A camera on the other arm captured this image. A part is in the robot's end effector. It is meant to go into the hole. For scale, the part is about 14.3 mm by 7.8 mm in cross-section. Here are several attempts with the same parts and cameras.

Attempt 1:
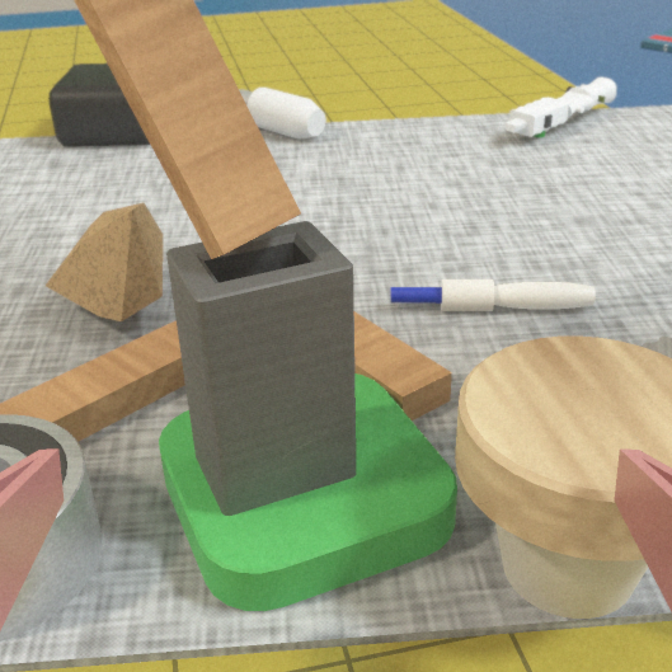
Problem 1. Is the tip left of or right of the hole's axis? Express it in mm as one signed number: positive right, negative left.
0

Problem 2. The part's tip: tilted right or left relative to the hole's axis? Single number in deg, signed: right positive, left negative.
23

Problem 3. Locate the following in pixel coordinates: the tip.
[256, 236]

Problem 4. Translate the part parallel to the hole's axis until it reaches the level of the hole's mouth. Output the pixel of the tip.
[257, 256]

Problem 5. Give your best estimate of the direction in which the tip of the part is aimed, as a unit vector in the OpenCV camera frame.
[0.45, 0.88, 0.17]

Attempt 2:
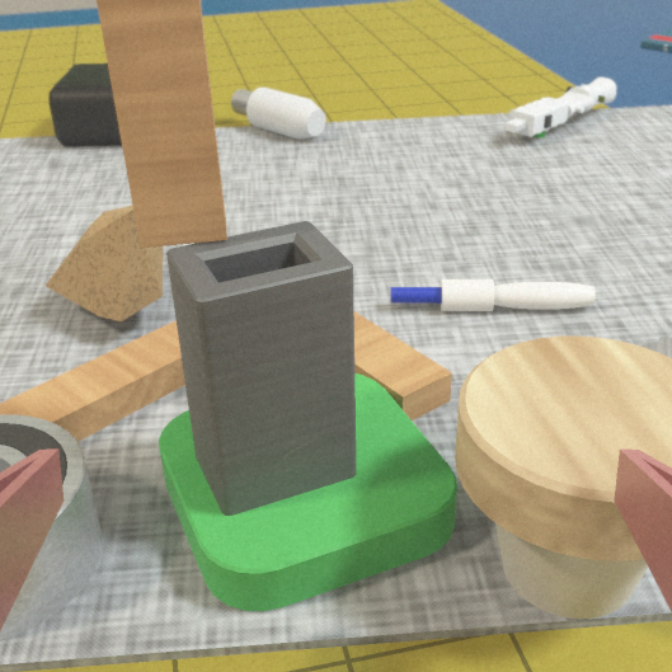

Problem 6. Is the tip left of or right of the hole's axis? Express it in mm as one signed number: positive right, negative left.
-12

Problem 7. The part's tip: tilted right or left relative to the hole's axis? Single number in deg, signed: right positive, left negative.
1

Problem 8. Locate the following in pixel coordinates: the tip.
[184, 234]

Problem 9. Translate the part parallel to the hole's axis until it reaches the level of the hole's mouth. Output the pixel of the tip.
[184, 236]

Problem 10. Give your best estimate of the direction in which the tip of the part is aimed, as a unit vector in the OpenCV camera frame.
[0.04, 0.85, 0.53]
